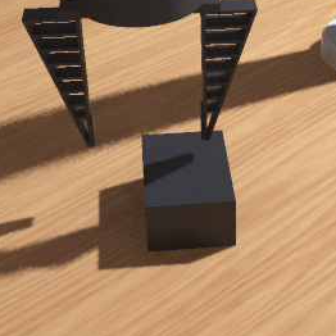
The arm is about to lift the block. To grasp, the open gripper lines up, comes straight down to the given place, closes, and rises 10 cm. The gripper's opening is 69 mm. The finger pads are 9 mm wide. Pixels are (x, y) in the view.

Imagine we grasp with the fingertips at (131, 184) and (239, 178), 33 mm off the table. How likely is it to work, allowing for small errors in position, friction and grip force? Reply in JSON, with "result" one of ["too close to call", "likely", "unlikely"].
{"result": "likely"}
